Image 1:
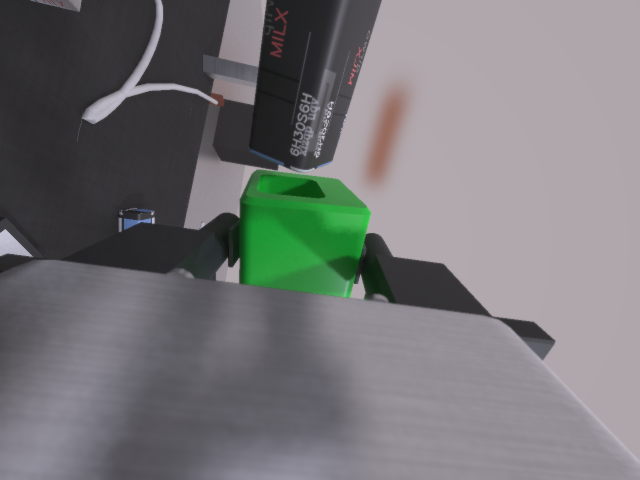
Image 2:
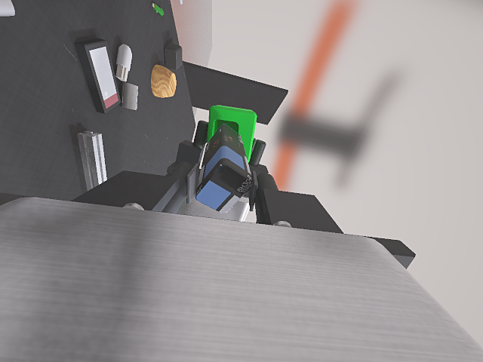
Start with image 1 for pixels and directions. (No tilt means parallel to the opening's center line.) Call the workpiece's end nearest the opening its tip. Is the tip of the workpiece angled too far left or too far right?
Too far left
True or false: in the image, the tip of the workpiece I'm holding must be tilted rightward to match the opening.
True
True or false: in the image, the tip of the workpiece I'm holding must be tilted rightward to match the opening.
True
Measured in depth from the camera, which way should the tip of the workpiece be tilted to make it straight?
Toward the camera
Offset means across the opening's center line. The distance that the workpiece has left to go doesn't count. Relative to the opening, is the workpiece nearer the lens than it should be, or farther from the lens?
Nearer
